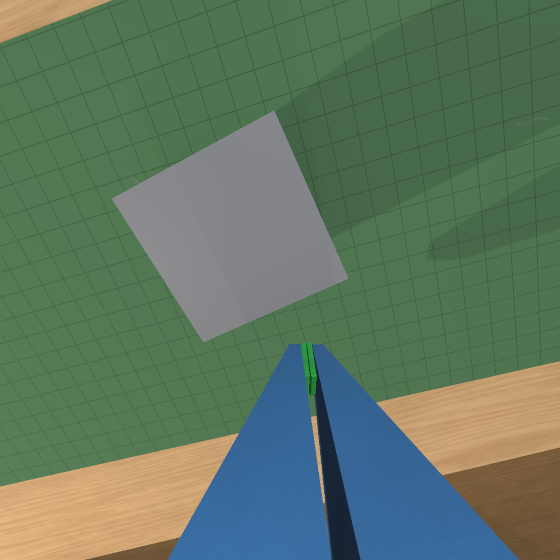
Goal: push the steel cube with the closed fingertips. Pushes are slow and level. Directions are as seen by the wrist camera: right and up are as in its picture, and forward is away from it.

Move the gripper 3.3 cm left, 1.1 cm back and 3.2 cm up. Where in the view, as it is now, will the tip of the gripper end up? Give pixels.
(214, 266)

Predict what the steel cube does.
It slides, and turns clockwise by about 35° (seen from above).
